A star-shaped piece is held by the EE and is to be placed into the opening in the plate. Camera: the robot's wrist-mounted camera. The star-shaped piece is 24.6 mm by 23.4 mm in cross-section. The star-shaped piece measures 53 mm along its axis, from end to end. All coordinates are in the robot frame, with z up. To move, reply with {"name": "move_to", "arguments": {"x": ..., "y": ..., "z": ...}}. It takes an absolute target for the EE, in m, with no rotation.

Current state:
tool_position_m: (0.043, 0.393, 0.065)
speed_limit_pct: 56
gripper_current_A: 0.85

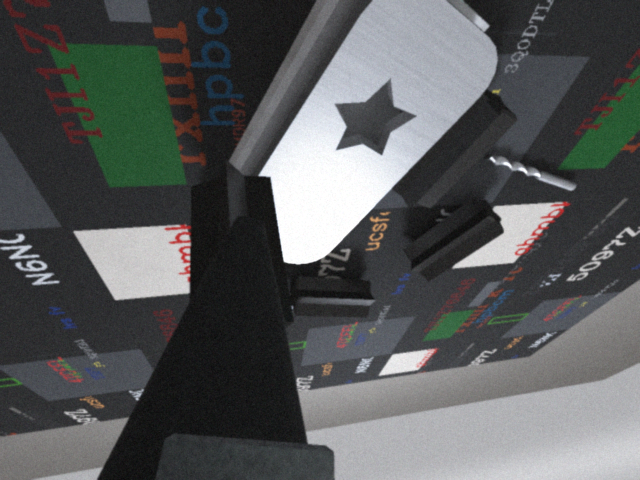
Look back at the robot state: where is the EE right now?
(0.043, 0.393, 0.065)
